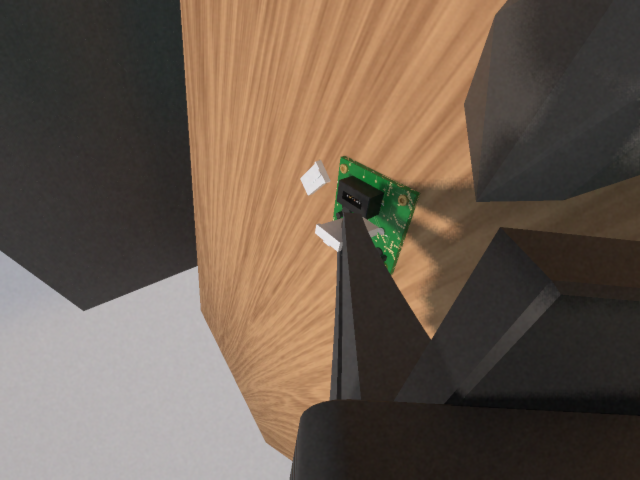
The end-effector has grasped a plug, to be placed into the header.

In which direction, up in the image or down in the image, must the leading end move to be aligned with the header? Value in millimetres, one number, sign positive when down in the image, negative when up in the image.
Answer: -15.4
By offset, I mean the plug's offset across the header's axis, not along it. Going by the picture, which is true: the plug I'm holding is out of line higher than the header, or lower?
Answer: lower
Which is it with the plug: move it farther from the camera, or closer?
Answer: Move it farther from the camera, 16.7 mm.
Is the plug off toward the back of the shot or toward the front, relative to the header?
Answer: Toward the front
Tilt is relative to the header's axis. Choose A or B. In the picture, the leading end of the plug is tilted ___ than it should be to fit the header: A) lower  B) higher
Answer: A
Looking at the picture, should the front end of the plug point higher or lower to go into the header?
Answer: higher
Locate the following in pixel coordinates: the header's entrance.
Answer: (351, 200)
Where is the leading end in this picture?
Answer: (367, 224)
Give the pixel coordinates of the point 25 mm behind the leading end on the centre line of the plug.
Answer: (331, 236)
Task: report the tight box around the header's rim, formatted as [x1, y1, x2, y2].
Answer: [341, 190, 362, 210]
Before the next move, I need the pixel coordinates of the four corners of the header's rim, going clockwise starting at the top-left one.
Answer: (343, 190), (362, 202), (360, 210), (341, 198)
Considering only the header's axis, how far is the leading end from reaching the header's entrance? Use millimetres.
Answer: 11.1 mm
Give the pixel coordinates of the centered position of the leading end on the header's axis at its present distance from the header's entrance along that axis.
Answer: (337, 205)
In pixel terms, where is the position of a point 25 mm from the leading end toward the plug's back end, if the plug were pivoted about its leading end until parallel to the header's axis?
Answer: (330, 241)
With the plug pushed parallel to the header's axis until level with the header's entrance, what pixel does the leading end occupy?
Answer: (381, 217)
